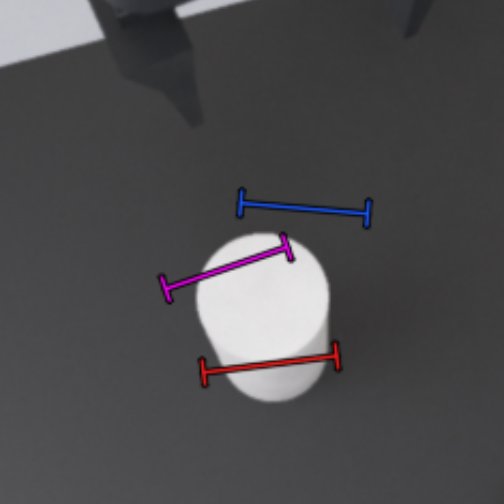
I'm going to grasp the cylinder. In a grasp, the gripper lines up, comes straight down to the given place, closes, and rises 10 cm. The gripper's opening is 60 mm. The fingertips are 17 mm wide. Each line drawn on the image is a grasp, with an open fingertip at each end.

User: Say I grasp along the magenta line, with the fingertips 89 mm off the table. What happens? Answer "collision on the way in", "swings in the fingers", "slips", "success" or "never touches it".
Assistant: collision on the way in
